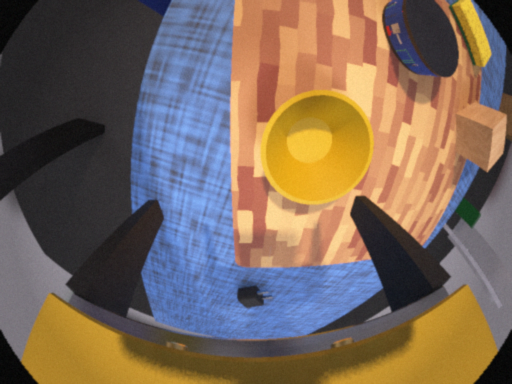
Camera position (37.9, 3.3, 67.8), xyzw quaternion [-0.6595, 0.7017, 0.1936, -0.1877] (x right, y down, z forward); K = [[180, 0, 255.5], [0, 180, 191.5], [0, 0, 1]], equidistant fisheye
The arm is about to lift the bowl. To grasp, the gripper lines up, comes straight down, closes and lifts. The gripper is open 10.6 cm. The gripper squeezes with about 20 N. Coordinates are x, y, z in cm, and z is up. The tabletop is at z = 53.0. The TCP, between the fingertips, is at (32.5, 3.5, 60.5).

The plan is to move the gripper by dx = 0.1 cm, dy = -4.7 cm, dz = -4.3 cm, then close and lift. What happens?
It's held firmly, and lifts cleanly.
